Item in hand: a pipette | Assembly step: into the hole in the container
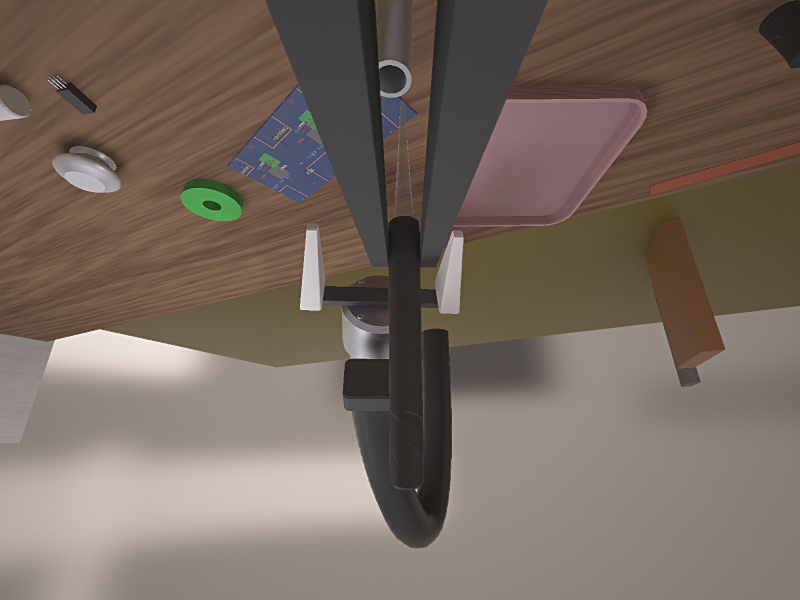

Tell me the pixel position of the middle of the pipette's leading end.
[402, 102]
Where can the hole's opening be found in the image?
[390, 80]
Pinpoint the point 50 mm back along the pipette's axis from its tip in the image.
[404, 253]
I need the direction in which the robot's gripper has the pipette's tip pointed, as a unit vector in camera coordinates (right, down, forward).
[-0.01, -0.99, 0.12]
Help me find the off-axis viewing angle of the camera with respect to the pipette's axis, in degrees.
54 deg
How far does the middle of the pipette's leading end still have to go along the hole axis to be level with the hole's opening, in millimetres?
8.7 mm
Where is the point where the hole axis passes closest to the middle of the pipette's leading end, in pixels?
[389, 100]
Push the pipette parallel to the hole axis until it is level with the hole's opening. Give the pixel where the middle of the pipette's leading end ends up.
[403, 81]
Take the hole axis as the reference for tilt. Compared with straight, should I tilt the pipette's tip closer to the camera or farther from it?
Farther from the camera.
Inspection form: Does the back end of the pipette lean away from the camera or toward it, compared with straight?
The back end leans 10° away from the camera.
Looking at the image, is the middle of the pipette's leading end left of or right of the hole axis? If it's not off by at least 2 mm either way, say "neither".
Right
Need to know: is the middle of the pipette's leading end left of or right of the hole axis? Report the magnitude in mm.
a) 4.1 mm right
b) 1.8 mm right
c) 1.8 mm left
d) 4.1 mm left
a
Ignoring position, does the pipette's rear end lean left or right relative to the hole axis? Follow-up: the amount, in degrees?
Right, 3 deg
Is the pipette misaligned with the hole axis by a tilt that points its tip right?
No
